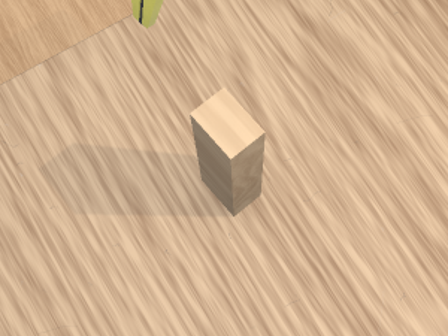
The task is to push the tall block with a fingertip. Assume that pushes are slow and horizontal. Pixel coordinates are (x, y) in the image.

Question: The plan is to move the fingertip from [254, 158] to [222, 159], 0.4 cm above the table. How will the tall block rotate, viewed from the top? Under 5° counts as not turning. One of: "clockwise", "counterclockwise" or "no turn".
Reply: counterclockwise
